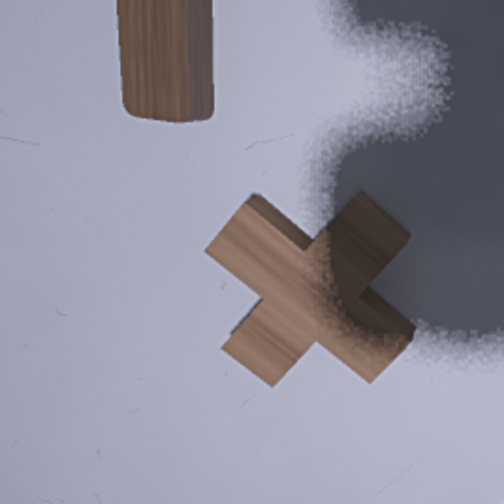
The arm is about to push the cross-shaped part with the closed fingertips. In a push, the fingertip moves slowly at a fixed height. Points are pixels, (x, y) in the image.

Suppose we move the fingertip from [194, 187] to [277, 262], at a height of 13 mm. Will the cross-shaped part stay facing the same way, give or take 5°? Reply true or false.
true
